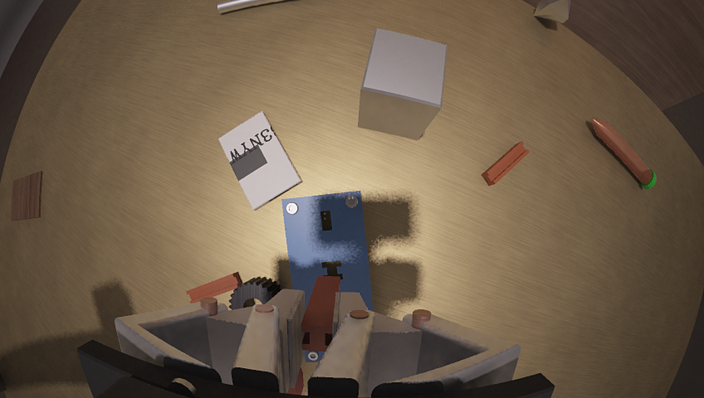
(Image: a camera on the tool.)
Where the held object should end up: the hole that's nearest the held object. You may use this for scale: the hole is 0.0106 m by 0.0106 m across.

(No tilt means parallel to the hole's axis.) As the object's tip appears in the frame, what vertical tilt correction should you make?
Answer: Tip tilted down
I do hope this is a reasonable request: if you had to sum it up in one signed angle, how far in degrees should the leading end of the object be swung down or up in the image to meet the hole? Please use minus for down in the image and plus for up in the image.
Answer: -8°
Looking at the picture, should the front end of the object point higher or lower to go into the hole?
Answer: lower
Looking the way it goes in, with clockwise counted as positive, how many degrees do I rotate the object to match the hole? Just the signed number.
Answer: -8
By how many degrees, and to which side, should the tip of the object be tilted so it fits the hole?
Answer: 2° to the left
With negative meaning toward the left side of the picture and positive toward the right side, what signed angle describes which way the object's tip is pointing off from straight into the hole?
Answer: +2°
